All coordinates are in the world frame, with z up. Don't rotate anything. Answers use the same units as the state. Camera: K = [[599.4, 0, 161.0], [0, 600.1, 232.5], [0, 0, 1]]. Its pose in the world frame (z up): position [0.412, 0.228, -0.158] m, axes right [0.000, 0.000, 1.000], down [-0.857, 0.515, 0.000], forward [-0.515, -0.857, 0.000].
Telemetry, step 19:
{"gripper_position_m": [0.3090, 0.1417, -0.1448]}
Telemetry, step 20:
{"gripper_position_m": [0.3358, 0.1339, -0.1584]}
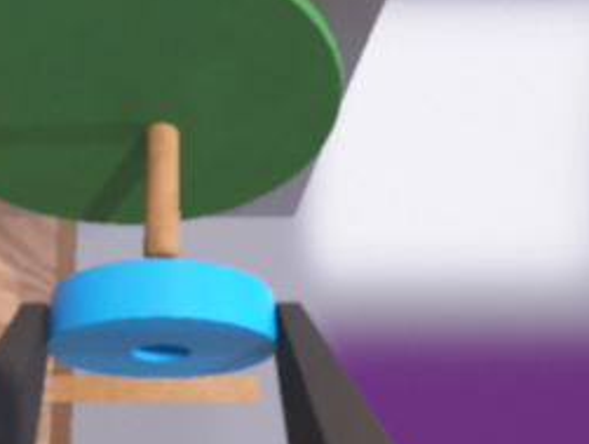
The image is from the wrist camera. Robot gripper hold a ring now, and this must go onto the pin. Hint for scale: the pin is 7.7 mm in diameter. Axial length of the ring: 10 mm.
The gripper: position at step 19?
[0.3090, 0.1417, -0.1448]
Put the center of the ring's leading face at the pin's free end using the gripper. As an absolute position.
[0.3405, 0.1250, -0.1584]
